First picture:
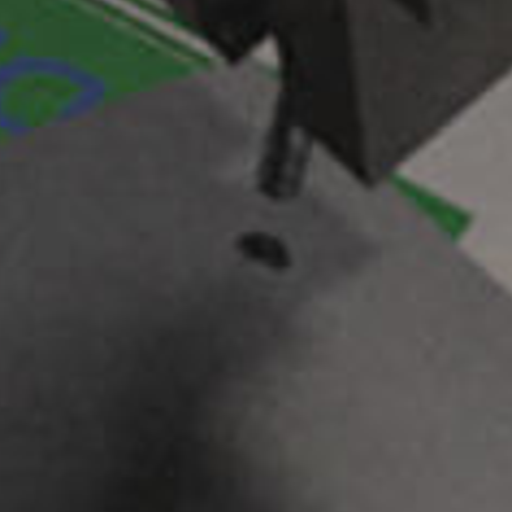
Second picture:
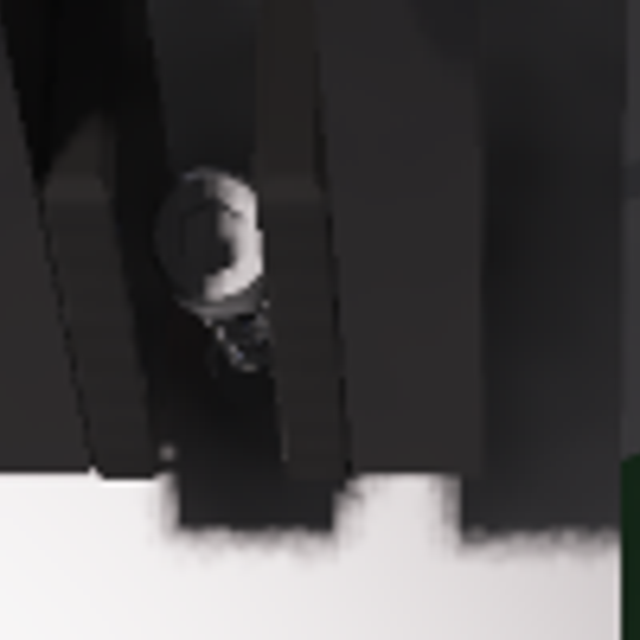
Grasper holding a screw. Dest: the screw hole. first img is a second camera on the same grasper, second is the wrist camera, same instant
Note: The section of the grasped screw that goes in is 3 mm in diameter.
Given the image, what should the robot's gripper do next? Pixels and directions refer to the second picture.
It's lined up and straight, so slide it straight in.
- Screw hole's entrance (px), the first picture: (263, 252)
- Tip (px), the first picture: (276, 187)
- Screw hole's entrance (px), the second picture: (253, 360)
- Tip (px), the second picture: (251, 333)
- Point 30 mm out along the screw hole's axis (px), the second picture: (182, 189)
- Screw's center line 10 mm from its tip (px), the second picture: (230, 280)
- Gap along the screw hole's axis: 5.1 mm
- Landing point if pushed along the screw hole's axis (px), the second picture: (260, 357)
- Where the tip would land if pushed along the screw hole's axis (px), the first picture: (258, 249)
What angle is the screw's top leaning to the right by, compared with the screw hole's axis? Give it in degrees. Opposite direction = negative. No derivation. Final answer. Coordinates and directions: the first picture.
0
